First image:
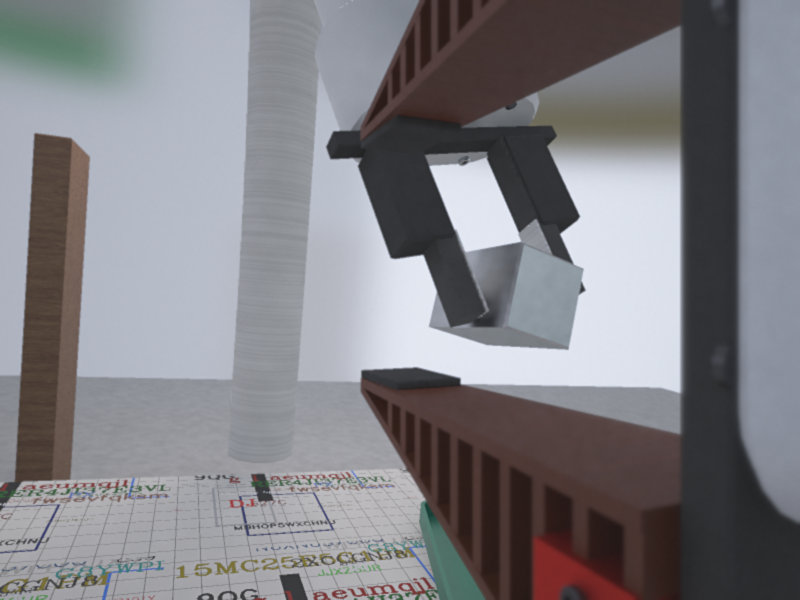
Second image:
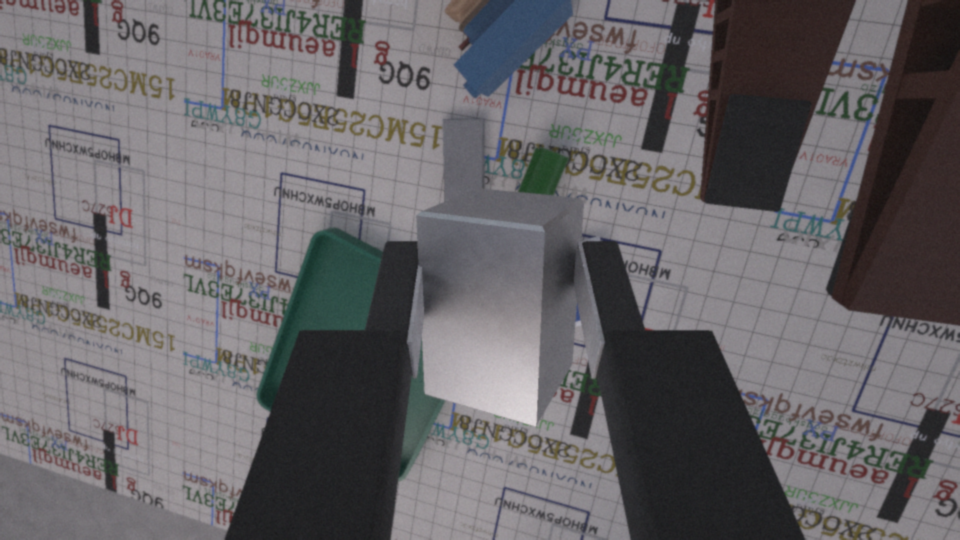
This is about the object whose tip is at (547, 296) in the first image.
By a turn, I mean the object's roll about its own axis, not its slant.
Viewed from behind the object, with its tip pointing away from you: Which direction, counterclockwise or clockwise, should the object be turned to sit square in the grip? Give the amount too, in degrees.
clockwise, 25.5°
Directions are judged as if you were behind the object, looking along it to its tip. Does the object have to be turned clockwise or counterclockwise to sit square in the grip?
clockwise
